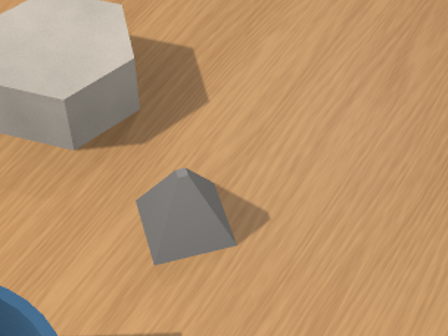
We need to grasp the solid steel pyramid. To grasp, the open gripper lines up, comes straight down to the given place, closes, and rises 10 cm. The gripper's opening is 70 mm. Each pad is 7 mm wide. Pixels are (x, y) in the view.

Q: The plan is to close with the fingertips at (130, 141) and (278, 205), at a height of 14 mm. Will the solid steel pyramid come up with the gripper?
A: No.
